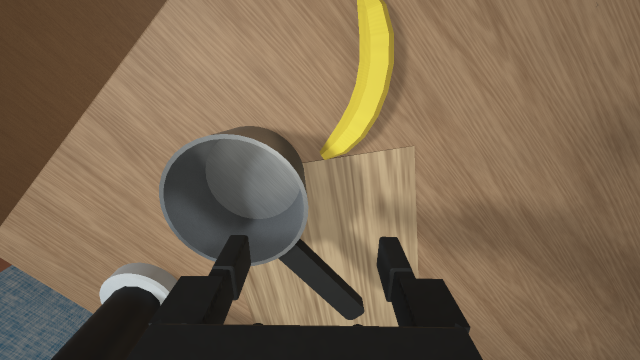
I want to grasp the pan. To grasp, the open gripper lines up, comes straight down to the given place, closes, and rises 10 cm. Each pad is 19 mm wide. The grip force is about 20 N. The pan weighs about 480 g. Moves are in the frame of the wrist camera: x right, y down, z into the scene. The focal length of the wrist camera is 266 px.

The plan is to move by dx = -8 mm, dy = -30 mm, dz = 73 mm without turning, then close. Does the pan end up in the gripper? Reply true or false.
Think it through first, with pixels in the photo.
Open fingertips: [262, 193] and [349, 194]
Their height above the table: 48 mm
Way in: clear.
The fingers overlap it by 19 mm from their tips.
Width at the pads: 6 mm
Once gripped, the pads press on it about 10° from head-on.
Weight: about 480 g
Center of mass: [252, 192], 53 mm horizontally from the middle of where it's gripped
The pads can hold that.
Answer: true

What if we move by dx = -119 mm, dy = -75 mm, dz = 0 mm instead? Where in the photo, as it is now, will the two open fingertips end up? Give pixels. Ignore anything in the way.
[48, 123] and [175, 124]

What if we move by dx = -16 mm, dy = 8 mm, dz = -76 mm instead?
[130, 342] and [378, 346]
